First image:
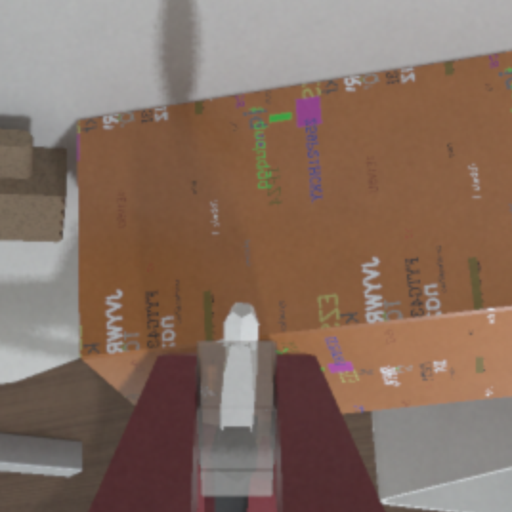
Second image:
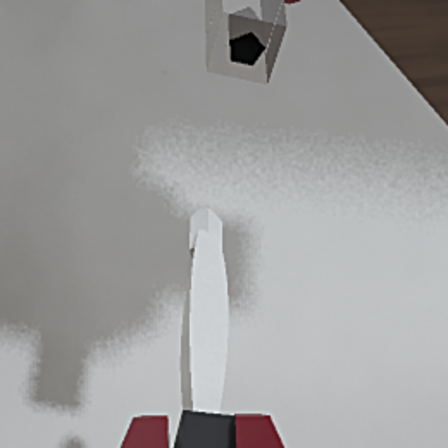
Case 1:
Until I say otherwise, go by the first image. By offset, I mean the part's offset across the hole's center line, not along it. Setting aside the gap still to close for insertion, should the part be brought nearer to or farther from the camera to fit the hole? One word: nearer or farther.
nearer

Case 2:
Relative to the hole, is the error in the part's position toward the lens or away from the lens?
Away from the lens

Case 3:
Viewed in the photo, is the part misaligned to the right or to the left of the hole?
Right

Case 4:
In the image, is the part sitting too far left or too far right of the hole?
Right

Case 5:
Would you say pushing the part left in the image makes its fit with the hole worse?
No
